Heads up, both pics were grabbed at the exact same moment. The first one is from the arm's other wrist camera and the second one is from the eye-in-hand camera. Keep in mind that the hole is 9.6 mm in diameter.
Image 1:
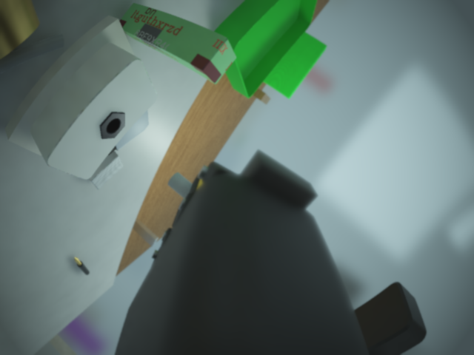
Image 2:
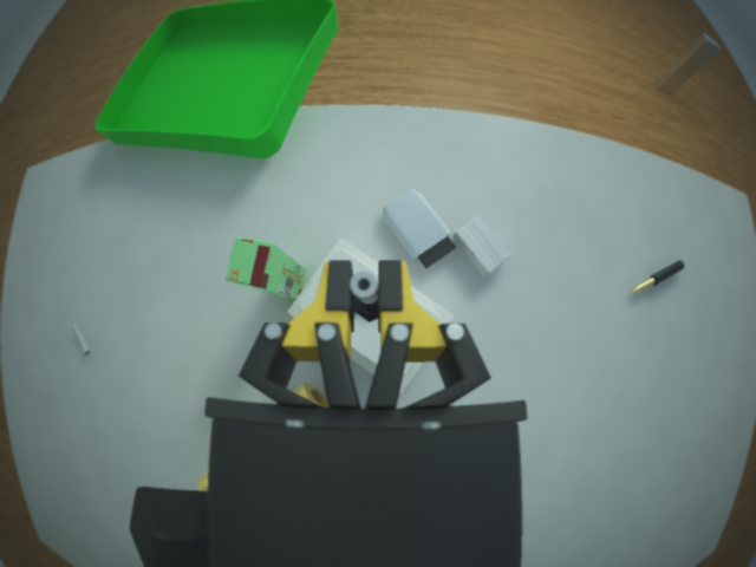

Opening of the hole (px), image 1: (113, 126)
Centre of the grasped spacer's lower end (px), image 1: (173, 178)
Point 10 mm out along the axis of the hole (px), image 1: (123, 135)
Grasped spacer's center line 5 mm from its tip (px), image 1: (180, 185)
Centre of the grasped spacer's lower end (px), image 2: (368, 293)
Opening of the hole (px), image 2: (370, 304)
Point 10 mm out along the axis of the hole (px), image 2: (370, 302)
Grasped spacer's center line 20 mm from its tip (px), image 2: (365, 288)
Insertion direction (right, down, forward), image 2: [0.00, 0.12, 0.99]
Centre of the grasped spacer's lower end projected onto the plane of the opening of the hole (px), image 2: (371, 301)
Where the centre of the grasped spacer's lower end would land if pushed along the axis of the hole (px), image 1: (115, 126)
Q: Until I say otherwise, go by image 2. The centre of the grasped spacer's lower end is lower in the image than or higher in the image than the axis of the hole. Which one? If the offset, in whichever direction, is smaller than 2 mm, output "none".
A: none
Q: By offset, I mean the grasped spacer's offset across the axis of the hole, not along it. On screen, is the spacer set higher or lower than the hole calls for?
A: higher
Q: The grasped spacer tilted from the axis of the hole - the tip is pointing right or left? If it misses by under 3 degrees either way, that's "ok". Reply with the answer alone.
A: ok
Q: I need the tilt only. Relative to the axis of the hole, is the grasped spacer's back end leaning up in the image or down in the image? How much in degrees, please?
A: 0 degrees
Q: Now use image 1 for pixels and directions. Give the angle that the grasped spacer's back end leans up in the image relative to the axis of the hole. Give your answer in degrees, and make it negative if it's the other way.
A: 0
